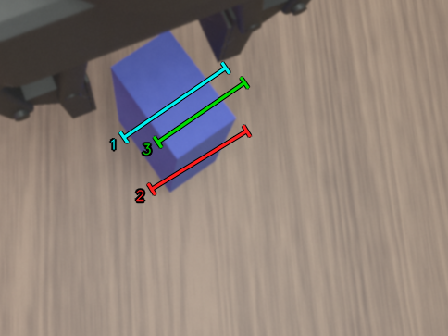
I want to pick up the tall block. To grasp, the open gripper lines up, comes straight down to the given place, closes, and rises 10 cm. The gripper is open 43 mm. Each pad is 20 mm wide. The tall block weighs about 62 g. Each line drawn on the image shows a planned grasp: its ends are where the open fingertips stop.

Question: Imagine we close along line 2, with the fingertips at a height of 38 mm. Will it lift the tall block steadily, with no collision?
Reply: Yes.
